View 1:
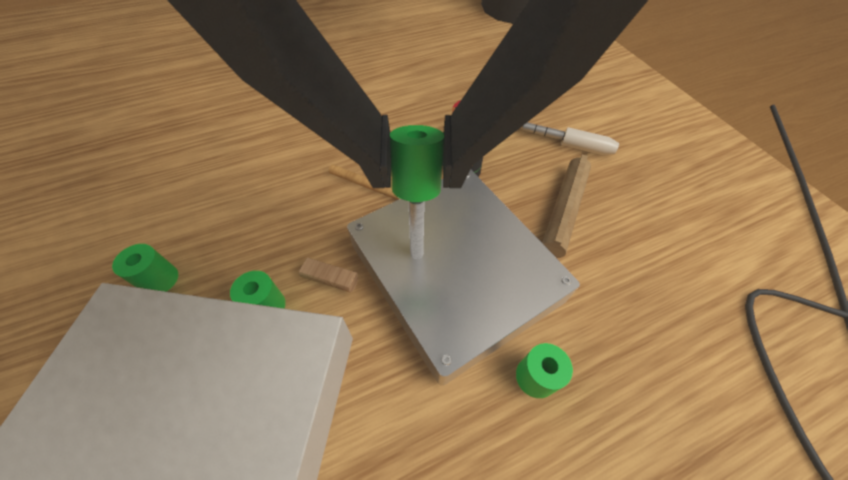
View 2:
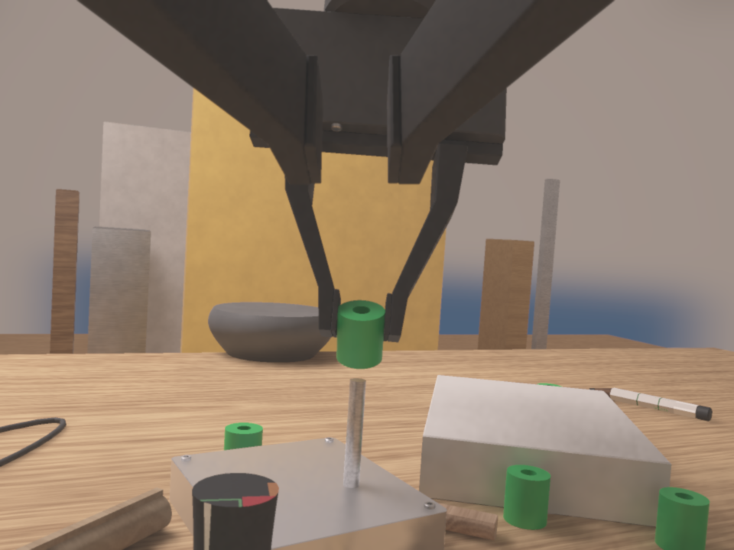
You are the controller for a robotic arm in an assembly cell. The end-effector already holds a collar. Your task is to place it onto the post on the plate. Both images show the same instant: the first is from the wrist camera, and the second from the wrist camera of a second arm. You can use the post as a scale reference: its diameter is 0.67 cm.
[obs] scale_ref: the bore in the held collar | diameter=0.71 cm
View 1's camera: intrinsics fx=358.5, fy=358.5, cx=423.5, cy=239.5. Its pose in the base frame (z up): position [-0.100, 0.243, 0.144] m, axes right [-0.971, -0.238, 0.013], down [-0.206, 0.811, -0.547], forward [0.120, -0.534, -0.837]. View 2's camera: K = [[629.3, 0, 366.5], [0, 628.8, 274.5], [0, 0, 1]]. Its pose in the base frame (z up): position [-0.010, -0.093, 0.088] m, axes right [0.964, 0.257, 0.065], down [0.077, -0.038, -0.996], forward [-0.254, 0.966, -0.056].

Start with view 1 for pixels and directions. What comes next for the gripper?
Swing the collar's top 19° toward the camera, pivoting on its leading end. Move the collar 2.9 mm away from the camera. Then push it straight on.
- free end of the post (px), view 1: [416, 198]
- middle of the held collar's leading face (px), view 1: [416, 189]
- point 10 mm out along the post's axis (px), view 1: [416, 181]
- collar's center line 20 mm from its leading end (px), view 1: [417, 139]
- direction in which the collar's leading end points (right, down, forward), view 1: [-0.03, 0.79, 0.61]
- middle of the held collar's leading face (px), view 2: [359, 357]
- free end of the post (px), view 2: [358, 380]
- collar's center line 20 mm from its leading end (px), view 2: [361, 314]
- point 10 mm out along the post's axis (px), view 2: [359, 355]
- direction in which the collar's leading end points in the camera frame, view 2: [-0.04, 0.92, 0.38]
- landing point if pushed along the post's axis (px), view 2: [358, 378]
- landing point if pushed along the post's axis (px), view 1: [416, 203]
